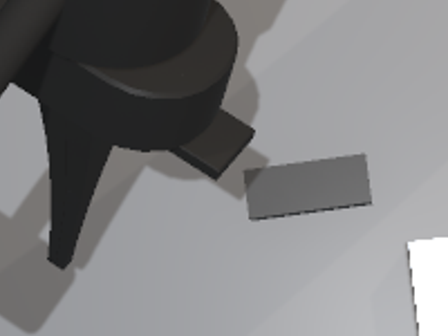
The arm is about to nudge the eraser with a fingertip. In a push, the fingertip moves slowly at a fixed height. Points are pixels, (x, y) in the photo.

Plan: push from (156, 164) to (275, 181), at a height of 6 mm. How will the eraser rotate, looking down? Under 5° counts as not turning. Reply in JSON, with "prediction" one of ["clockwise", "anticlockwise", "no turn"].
{"prediction": "no turn"}
